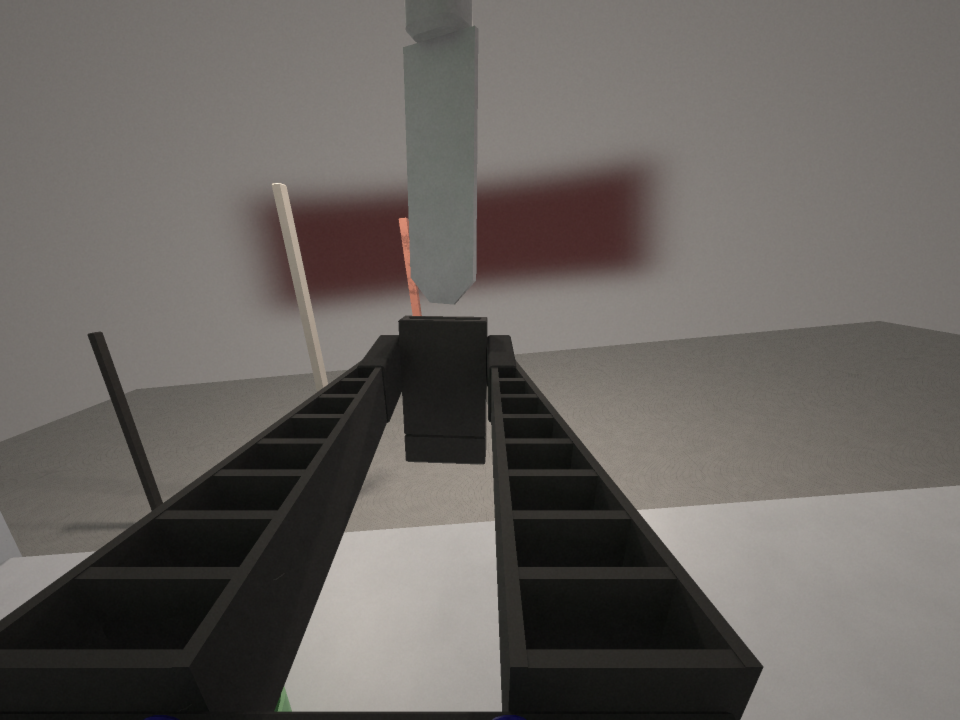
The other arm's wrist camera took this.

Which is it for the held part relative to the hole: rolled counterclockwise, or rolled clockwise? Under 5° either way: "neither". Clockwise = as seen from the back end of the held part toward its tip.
clockwise
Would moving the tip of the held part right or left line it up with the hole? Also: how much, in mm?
0.4 mm right
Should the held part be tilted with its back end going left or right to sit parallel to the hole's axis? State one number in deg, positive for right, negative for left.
-1
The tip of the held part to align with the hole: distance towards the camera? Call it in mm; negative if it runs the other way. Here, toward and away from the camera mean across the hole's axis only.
-15.1
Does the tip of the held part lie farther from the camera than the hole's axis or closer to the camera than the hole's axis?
closer
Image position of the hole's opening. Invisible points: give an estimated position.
(444, 318)
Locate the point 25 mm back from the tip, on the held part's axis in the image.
(441, 224)
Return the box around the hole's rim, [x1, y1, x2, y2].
[408, 316, 479, 319]
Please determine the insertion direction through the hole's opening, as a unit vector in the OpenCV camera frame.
[-0.01, 0.96, 0.28]
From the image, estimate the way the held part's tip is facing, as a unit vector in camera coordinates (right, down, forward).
[-0.01, 0.97, 0.26]
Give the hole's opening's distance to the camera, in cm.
15.0 cm
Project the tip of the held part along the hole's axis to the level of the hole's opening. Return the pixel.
(442, 326)
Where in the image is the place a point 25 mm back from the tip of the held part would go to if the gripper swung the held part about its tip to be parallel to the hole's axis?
(440, 223)
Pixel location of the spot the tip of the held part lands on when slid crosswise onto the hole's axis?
(443, 297)
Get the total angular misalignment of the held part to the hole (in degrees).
1
